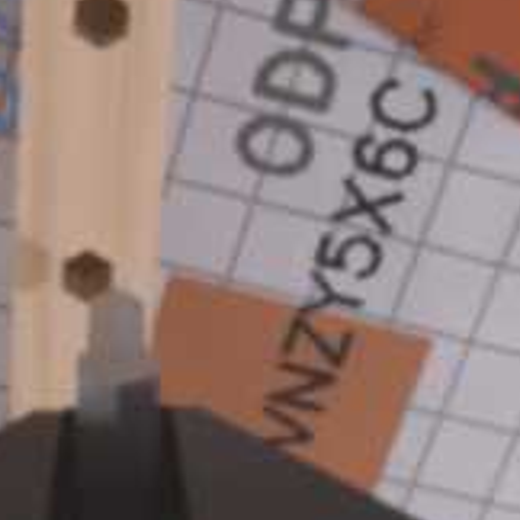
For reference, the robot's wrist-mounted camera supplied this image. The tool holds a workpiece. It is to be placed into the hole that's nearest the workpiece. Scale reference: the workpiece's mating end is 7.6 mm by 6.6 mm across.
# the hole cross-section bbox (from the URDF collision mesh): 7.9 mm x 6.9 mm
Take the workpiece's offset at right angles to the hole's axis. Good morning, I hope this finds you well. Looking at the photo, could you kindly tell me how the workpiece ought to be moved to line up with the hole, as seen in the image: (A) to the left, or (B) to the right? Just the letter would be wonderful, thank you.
A

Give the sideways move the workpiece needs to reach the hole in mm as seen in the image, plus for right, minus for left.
-3.8 mm

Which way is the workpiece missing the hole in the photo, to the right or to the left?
It's missing it to the right.
